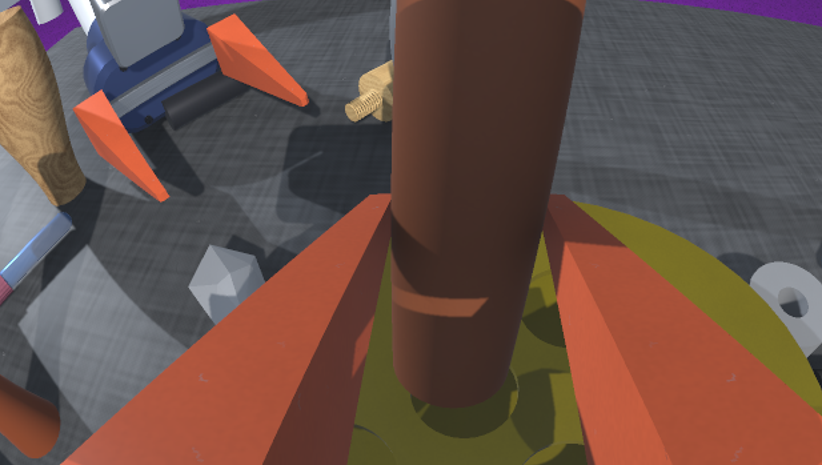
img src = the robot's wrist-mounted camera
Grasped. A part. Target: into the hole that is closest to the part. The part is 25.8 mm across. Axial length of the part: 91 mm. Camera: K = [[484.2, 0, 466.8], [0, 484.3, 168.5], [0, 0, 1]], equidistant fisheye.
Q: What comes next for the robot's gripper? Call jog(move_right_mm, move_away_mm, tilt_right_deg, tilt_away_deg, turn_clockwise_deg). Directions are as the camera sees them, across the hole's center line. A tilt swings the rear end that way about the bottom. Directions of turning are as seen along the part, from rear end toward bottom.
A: jog(3.0, -1.1, -6, -11, 0)
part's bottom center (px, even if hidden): x=450, y=365
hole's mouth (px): x=464, y=387
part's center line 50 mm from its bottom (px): x=471, y=174
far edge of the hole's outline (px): x=462, y=341
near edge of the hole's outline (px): x=466, y=438
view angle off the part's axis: 36.9°
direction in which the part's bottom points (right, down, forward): [-0.09, 0.86, 0.50]
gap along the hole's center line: 11.0 mm
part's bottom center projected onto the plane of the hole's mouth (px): x=451, y=384
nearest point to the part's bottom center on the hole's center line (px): x=464, y=368
